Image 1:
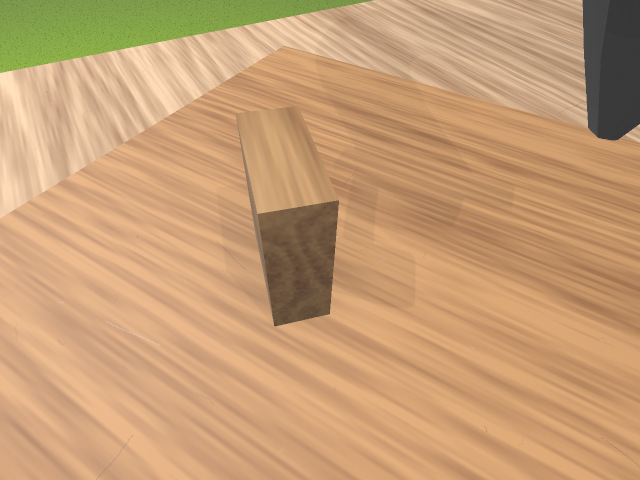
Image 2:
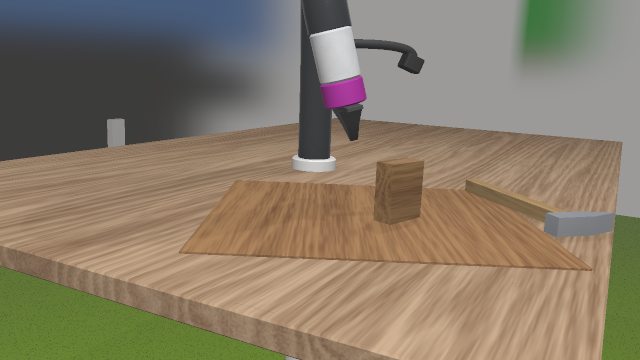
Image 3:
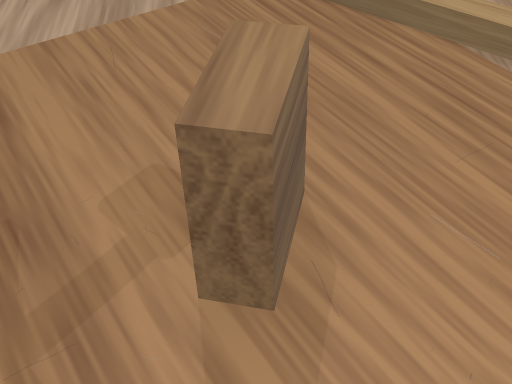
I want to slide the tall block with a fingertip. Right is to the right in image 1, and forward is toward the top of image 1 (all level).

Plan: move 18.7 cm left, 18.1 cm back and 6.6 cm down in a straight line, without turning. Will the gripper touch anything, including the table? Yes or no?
No
